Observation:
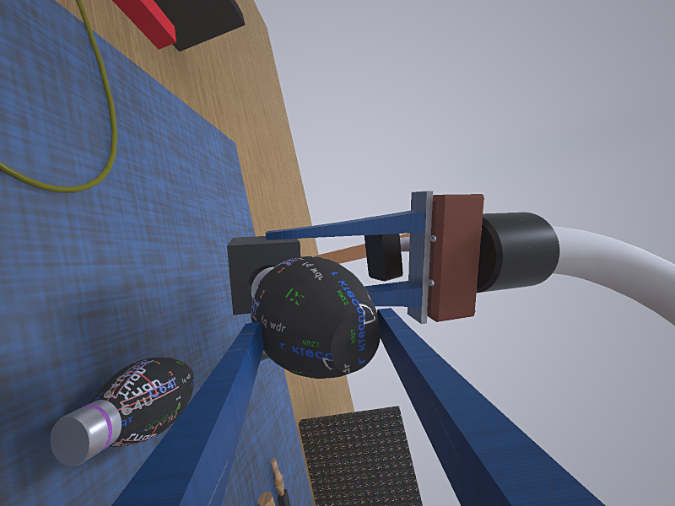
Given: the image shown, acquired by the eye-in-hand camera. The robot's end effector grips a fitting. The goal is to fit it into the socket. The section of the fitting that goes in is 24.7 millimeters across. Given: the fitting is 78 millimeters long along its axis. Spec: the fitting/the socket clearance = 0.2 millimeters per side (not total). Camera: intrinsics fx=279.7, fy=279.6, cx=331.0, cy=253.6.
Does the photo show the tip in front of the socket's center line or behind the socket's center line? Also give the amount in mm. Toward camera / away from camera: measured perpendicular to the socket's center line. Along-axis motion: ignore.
3 mm in front

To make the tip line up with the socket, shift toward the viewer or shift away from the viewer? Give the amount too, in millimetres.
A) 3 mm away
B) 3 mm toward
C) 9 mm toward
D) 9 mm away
A

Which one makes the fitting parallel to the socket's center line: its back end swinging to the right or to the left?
left

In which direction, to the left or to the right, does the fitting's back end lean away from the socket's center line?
right

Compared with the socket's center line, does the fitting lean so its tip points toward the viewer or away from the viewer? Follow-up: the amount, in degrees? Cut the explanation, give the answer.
0°

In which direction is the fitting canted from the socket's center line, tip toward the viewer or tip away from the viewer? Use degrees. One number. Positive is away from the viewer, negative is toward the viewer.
0

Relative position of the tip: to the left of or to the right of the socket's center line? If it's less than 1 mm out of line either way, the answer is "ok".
right

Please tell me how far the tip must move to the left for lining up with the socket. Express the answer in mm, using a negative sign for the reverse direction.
1

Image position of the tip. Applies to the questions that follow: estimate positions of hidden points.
(272, 288)

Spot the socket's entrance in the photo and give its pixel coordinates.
(269, 285)

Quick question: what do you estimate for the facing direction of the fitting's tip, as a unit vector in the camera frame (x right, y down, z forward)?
[-0.53, -0.13, 0.84]

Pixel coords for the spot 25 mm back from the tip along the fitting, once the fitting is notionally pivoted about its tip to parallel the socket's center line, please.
(274, 303)

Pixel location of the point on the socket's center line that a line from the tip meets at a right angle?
(270, 293)

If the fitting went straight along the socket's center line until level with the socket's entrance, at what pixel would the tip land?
(271, 280)
